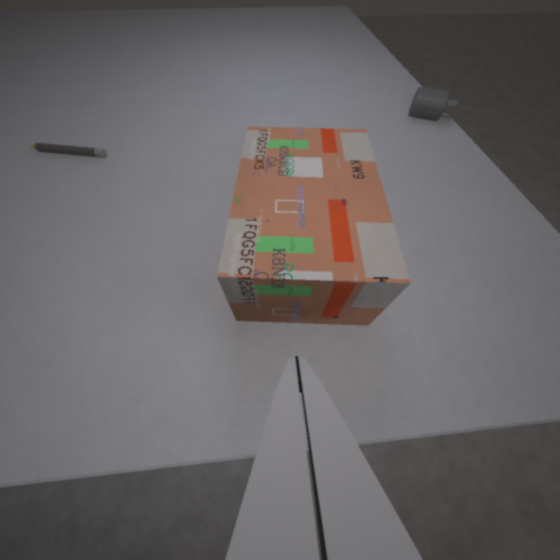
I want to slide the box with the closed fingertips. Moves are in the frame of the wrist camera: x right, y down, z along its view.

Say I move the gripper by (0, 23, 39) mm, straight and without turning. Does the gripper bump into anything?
No
